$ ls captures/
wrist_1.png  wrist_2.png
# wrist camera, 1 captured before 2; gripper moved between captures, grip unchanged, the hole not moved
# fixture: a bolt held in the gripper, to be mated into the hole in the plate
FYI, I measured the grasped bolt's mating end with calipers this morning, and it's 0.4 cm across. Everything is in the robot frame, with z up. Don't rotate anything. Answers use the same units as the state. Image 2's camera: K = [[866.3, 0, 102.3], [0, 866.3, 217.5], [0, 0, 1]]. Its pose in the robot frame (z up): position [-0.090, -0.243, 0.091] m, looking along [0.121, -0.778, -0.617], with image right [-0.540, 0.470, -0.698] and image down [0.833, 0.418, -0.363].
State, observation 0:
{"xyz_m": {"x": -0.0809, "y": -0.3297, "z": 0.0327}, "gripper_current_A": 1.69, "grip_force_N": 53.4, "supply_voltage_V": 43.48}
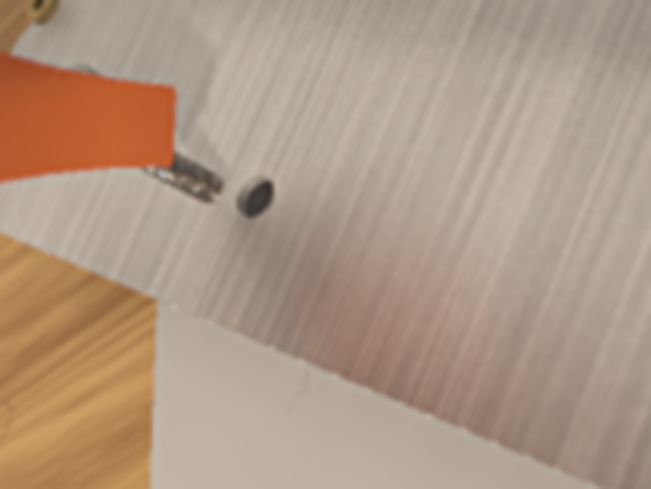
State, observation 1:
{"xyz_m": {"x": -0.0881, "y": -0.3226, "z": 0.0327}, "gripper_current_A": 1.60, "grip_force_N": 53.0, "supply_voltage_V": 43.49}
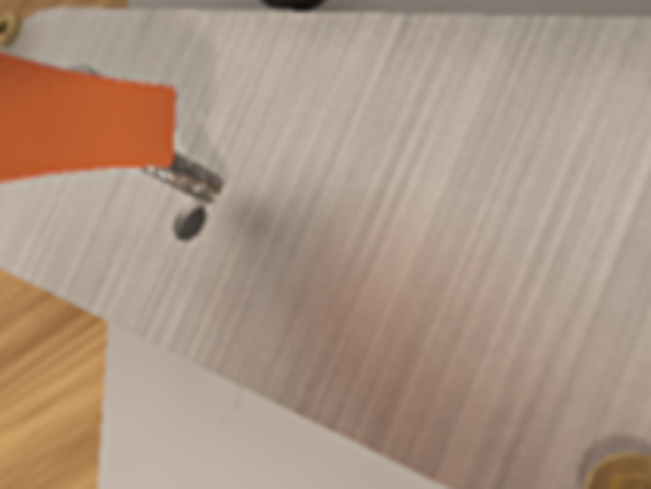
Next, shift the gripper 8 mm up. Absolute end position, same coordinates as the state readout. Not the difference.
{"x": -0.0881, "y": -0.3226, "z": 0.0407}
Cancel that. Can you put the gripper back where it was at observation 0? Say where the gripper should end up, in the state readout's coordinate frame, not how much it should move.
{"x": -0.0809, "y": -0.3297, "z": 0.0327}
